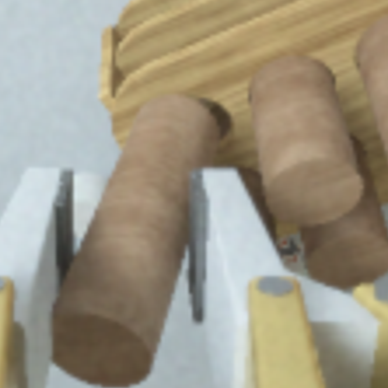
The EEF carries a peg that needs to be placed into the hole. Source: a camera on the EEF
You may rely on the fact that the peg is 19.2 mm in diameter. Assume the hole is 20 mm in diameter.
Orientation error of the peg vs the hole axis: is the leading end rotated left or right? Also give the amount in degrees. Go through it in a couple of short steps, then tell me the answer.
Leading end at (177, 130)
50 mm back along its center line: (117, 294)
If it were straight, that would be at (186, 317)
The difference has a component of 67.2 px left
At about 5.59 px/mm, that's 67.2 / 5.59 = 12.0 mm
Its tail end leans asin(12.0 / 50) = 14° that way, so its leading end points right
Answer: right, 14°
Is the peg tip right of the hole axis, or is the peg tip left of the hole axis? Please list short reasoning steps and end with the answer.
Leading end at (177, 130), hole at (191, 129)
Gap along the axis ≈ 7.5 mm
Pushed straight in, it lands at (176, 109)
Its miss has a component of 13.9 px left
Scale that way ≈ 4.27 px/mm
Offset = 13.9 / 4.27 = 3.3 mm
Answer: left
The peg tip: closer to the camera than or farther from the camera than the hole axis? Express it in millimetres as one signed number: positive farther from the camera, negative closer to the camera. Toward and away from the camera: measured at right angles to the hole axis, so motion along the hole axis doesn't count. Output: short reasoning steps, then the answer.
Leading end at (177, 130), hole at (191, 129)
Gap along the axis ≈ 7.5 mm
Pushed straight in, it lands at (176, 109)
Its miss has a component of 21.1 px closer to the camera
Scale that way ≈ 3.21 px/mm
Offset = 21.1 / 3.21 = 6.6 mm
Answer: -6.6
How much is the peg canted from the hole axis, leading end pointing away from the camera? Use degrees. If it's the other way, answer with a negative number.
7
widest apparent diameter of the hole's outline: 84 px
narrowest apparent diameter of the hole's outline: 62 px
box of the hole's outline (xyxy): [149, 96, 233, 159]
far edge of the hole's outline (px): (192, 159)
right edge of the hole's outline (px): (233, 126)
